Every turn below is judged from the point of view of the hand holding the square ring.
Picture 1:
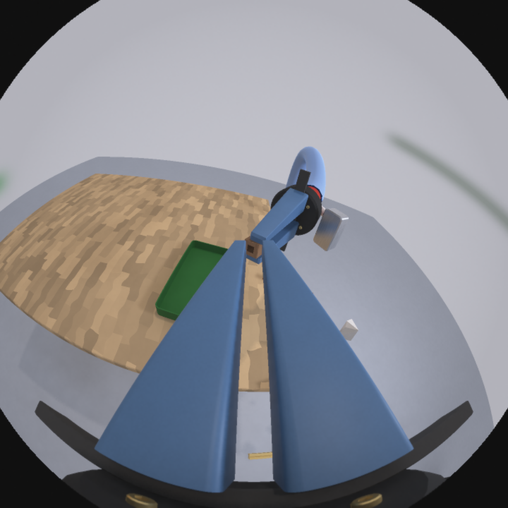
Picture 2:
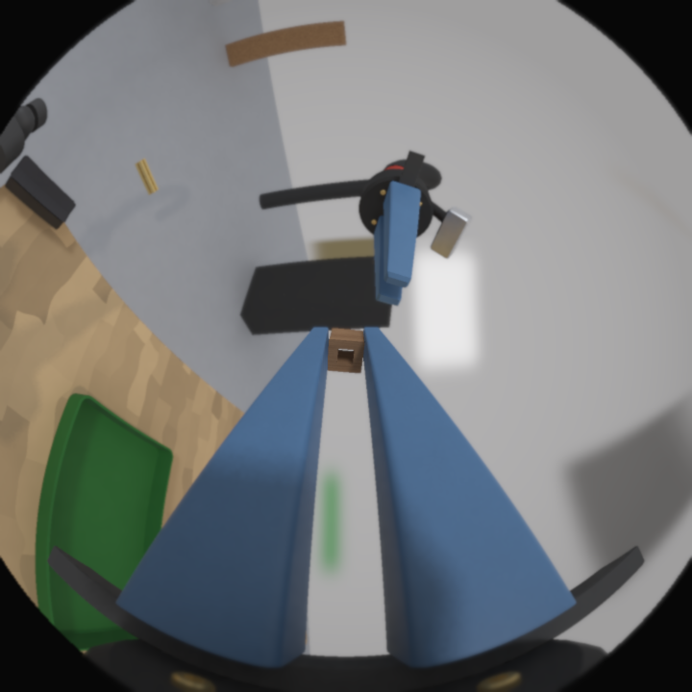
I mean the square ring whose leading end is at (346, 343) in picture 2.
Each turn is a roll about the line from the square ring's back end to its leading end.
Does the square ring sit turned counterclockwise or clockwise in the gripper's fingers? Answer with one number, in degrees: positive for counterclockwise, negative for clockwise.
-5

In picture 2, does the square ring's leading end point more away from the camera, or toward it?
away
